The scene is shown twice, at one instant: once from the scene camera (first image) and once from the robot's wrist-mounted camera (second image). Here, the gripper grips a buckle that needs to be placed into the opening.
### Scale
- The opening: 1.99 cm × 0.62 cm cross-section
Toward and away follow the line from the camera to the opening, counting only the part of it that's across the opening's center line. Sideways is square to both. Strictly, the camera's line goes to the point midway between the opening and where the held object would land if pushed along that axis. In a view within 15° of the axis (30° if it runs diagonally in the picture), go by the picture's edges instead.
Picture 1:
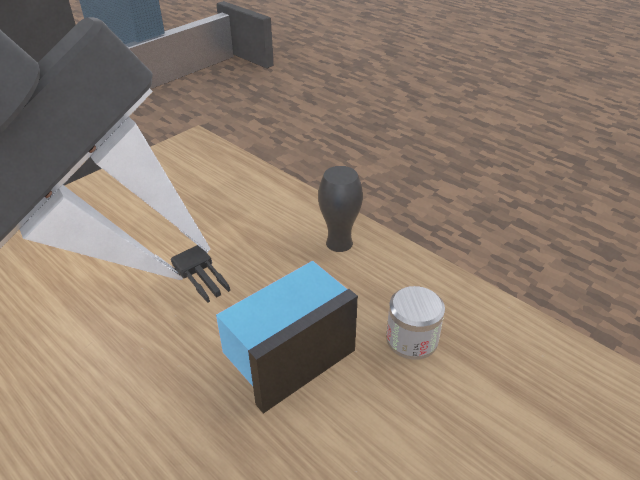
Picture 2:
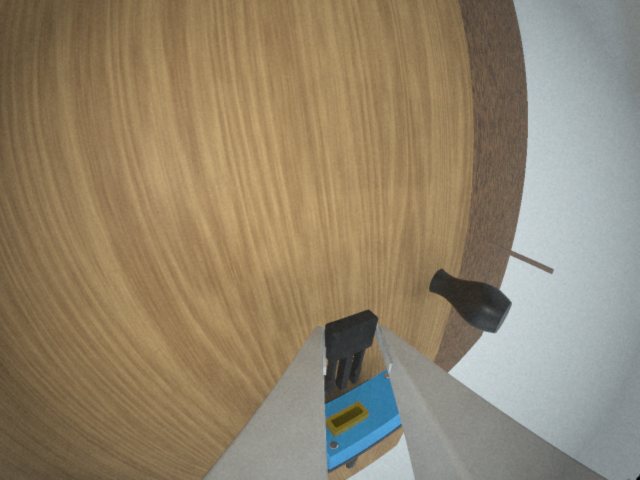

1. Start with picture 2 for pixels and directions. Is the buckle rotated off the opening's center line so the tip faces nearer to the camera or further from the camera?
Nearer

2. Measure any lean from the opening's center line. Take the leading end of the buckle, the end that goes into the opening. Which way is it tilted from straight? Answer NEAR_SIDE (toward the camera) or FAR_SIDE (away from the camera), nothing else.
NEAR_SIDE

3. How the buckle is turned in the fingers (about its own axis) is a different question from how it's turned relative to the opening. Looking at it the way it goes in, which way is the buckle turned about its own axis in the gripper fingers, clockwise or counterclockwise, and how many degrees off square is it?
28° counterclockwise

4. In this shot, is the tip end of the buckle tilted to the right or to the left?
It's tilted to the left.

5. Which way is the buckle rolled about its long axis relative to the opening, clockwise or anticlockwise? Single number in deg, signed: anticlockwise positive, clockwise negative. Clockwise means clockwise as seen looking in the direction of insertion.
-3

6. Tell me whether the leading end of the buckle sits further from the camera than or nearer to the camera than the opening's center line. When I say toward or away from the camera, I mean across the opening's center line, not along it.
Further

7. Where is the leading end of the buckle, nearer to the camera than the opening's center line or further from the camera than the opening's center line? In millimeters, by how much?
Further, 4.7 mm
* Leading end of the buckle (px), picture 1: (218, 294)
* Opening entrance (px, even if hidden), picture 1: (242, 308)
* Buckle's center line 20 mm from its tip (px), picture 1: (204, 276)
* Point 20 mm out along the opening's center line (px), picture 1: (224, 290)
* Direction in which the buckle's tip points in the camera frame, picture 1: [0.59, 0.53, -0.61]
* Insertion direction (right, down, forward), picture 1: [0.64, 0.49, -0.59]
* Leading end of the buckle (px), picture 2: (340, 386)
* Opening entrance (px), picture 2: (347, 416)
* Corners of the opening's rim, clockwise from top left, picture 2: (330, 420), (357, 405), (364, 411), (336, 428)
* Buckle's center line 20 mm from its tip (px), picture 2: (345, 363)
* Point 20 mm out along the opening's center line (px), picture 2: (350, 400)
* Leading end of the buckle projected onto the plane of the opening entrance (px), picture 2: (338, 409)
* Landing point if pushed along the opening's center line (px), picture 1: (241, 318)

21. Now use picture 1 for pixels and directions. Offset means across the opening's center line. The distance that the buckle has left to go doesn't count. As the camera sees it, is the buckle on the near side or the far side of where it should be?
the far side

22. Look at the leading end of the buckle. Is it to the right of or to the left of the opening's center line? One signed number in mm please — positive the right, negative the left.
-4.4
